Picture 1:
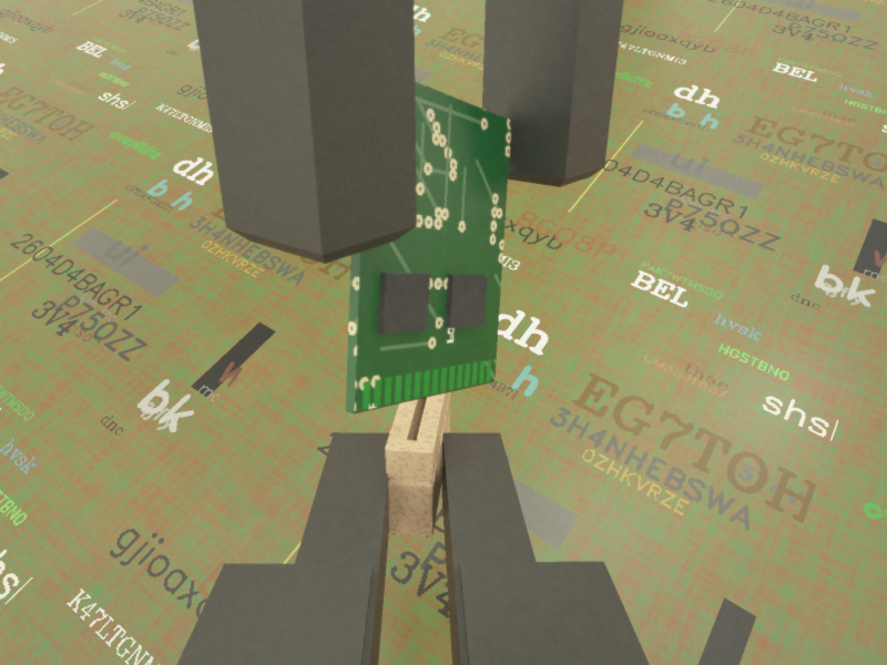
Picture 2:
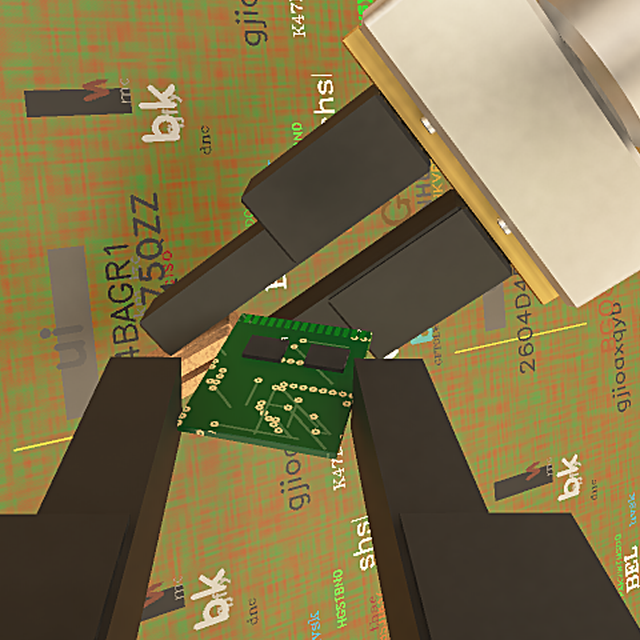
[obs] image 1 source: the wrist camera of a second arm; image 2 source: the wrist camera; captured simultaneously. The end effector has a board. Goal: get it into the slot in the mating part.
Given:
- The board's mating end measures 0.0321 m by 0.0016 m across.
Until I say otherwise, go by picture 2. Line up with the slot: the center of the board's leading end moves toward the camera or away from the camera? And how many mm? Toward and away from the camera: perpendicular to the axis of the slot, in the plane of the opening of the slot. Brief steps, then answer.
Picture 2: leading end at (306, 324), slot at (177, 382)
Picture 1: leading end at (430, 395), slot at (421, 400)
Let g be the gap along the axis, d the offset away from picture 2's camera, and s the offset to the right in picture 2
s ≈ 31.9 mm
In picture 2 it looks -20.0 mm out along the axis: 0.48 g + 0.86 d - 0.13 s = -20.0
In picture 1 it looks 0.8 mm out along the axis: 0.85 g + 0.37 d - 0.36 s = 0.8
Solving: g = 29.7 mm, d = -35.0 mm
Answer: Away, 35.0 mm
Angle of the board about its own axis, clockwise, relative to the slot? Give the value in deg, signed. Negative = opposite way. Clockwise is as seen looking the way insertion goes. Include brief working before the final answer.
Across its leading end, its midline runs from (242, 315) to (372, 334)
Matched to the slot, that would run from (253, 346) to (363, 301)
So it's rolled about 32° clockwise
Answer: 32
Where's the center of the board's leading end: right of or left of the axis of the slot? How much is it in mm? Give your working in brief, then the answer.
Leading end at (306, 324), slot at (177, 382)
Gap along the axis ≈ 29.7 mm
Pushed straight in, it lands at (301, 281)
Its miss has a component of 112.6 px right
Scale that way ≈ 3.53 px/mm
Offset = 112.6 / 3.53 = 31.9 mm
Answer: Right, 31.9 mm
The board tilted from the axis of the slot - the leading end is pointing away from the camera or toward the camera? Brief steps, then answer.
If it were straight, the board would be seen about 24° from end-on
It's seen about 35° from end-on
Its back end leans 35 - 24 = 11° away from the camera, so its leading end points toward the camera
Answer: Toward
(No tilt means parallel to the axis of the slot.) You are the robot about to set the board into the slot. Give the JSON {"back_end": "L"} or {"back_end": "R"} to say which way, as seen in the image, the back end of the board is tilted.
{"back_end": "L"}
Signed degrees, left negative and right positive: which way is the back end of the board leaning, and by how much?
-15°
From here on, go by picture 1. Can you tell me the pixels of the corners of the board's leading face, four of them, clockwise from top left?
(345, 412), (486, 380), (494, 382), (354, 414)
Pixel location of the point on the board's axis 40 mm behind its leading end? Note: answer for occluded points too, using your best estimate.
(444, 112)
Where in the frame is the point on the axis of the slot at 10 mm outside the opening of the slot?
(421, 363)
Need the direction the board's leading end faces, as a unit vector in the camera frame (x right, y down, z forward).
[-0.05, 0.99, 0.12]
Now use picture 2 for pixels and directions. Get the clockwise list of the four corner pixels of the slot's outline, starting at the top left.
(128, 406), (223, 352), (227, 358), (132, 412)
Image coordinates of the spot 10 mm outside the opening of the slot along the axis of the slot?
(173, 400)
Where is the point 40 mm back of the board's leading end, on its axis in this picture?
(256, 434)
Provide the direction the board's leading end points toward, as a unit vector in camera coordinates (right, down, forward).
[0.24, -0.43, 0.87]
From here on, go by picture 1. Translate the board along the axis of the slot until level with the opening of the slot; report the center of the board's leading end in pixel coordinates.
(430, 548)
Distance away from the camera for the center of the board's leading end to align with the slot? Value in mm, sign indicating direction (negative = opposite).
47.2
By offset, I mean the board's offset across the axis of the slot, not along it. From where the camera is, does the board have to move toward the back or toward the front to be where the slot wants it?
back
